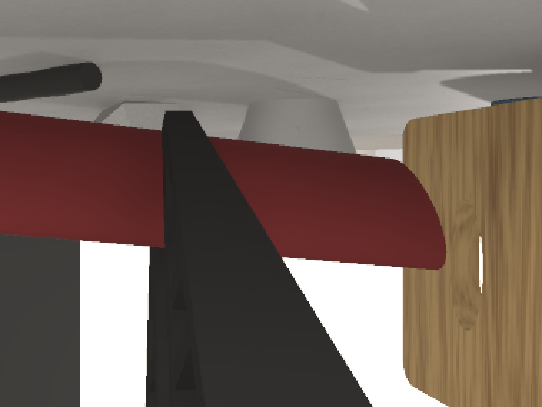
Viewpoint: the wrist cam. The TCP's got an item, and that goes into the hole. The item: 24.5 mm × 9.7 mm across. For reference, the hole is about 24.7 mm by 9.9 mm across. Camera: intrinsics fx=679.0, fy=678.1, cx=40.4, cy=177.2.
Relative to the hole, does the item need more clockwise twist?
Yes.
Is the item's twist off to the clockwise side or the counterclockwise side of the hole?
counterclockwise
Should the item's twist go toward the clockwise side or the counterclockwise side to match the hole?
clockwise
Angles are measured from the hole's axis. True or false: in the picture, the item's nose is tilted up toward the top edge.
False
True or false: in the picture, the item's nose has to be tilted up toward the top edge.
True
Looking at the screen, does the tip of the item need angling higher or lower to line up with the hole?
Higher
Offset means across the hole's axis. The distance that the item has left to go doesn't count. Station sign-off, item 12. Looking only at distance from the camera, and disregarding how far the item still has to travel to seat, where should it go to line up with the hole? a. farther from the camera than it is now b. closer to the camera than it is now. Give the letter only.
a
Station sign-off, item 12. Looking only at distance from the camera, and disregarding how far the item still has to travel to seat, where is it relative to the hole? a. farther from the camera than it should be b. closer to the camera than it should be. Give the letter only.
b
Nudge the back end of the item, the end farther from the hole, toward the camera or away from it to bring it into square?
Away from it
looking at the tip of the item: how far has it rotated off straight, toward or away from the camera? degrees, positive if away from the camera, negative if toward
+12°
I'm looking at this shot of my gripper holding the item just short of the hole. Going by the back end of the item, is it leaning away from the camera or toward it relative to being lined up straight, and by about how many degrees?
Toward the camera, 12°
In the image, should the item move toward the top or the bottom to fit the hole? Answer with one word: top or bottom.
bottom
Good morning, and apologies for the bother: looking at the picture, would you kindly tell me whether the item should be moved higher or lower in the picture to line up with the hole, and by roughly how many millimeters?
Lower, by 9.7 mm
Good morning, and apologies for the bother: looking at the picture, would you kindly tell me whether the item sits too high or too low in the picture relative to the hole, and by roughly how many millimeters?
Too high, by 9.7 mm
